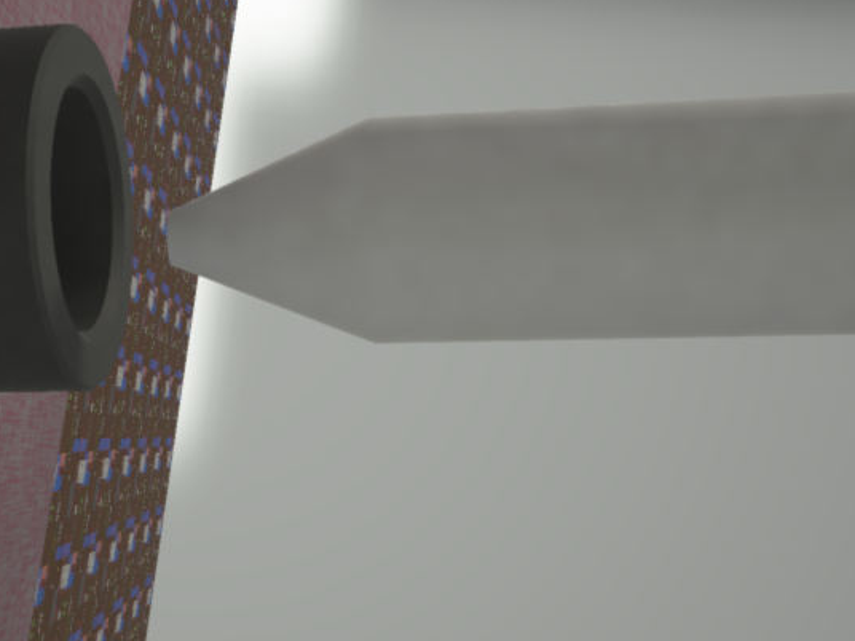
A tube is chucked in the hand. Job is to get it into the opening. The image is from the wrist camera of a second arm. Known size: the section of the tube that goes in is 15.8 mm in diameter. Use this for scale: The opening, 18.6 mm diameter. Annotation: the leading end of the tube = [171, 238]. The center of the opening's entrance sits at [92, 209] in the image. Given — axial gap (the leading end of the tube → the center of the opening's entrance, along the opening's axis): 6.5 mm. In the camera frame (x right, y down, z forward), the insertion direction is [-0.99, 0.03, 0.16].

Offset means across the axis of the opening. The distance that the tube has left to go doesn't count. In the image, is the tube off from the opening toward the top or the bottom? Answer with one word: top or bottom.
bottom
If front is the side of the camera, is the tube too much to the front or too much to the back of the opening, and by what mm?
Too much to the front, 3 mm.
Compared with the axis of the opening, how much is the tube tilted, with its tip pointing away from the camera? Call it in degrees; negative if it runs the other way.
-1
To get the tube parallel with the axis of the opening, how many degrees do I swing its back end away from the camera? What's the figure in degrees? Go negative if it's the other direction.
-1
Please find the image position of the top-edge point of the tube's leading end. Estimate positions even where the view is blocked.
[170, 211]
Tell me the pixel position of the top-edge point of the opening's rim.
[87, 86]
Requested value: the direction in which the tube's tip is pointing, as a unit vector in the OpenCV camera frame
[-0.99, 0.03, 0.15]
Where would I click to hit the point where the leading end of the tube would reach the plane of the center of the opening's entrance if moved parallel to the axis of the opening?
[84, 241]
